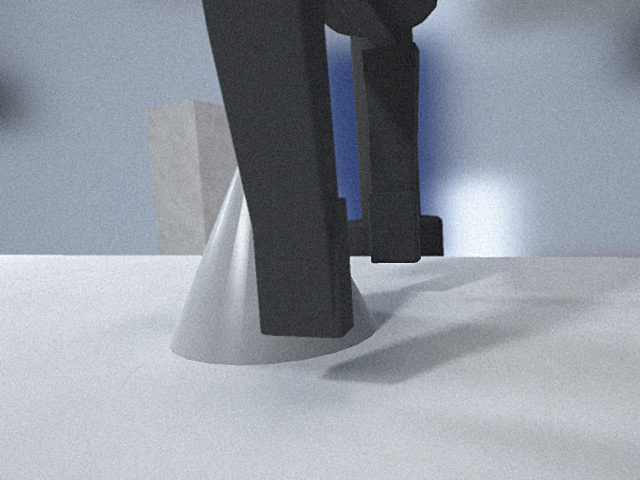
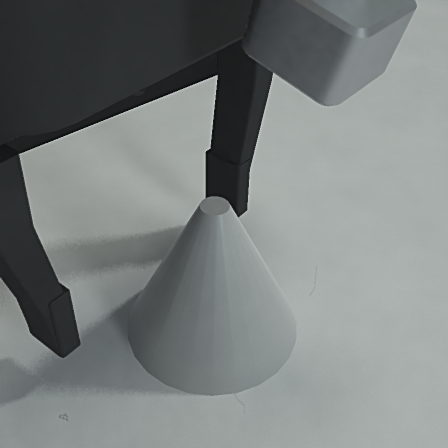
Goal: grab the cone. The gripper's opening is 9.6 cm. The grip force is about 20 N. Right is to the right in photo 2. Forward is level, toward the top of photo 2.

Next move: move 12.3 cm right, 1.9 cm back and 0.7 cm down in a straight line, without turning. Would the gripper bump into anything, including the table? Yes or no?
Yes
